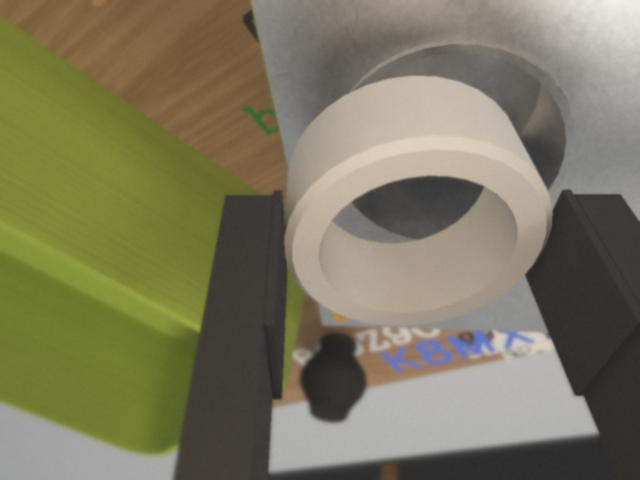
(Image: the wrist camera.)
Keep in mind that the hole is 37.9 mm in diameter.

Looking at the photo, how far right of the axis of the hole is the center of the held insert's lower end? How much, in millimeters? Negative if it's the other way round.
-7.0
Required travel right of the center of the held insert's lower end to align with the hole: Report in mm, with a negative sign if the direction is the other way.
7.0
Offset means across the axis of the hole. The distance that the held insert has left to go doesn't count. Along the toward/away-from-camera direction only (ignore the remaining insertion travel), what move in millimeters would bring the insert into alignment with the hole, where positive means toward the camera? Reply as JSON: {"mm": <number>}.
{"mm": -1.5}
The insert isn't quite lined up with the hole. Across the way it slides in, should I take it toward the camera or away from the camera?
away
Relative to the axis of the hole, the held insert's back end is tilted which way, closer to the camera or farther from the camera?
farther
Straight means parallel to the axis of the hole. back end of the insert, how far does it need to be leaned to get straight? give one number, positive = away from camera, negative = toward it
-2°
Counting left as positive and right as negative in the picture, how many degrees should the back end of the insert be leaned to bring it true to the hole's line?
9°
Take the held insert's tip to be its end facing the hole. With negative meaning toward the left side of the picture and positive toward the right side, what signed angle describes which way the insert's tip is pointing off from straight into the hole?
-9°
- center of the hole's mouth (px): (444, 162)
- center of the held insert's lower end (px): (401, 184)
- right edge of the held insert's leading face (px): (518, 167)
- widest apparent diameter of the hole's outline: 232 px
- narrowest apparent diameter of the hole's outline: 186 px
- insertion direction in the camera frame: [0.14, -0.71, 0.69]
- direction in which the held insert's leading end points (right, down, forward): [-0.02, -0.72, 0.69]
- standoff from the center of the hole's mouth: 7.5 mm
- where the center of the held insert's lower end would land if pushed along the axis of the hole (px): (402, 157)
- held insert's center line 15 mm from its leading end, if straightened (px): (399, 250)
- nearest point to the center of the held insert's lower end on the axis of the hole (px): (446, 190)
